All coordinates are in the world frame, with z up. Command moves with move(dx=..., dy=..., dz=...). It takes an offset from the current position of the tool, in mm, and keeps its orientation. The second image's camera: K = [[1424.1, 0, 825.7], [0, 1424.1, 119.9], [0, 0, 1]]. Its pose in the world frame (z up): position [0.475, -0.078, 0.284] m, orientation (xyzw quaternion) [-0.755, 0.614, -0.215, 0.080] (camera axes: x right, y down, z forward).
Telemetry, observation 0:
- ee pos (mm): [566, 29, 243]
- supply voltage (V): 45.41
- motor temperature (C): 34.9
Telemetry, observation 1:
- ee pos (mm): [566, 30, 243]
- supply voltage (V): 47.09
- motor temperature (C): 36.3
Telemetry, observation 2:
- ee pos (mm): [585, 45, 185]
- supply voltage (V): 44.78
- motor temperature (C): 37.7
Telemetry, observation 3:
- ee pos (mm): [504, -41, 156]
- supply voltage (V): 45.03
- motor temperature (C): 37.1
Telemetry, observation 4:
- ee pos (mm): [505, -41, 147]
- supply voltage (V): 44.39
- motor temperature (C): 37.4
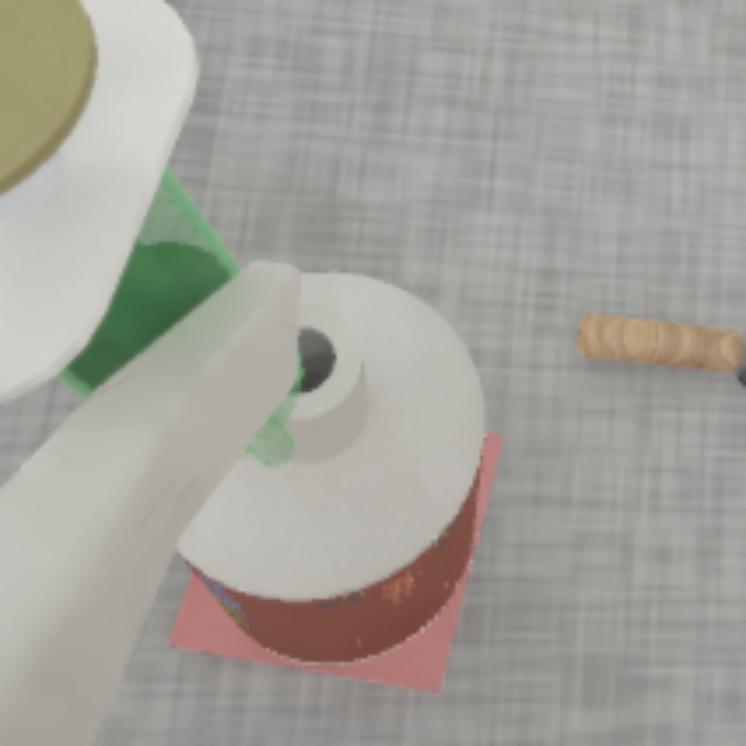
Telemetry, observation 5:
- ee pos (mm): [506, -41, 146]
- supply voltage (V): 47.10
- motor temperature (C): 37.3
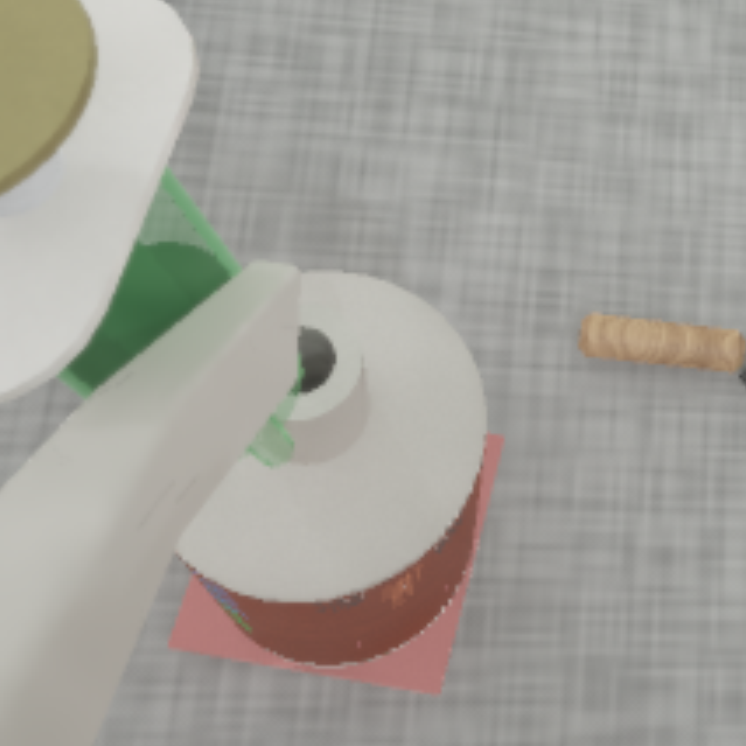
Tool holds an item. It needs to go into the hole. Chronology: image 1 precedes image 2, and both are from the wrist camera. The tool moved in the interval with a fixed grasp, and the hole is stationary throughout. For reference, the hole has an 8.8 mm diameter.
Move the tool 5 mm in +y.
move(dx=0, dy=5, dz=0)
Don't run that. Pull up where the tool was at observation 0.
[566, 29, 243]
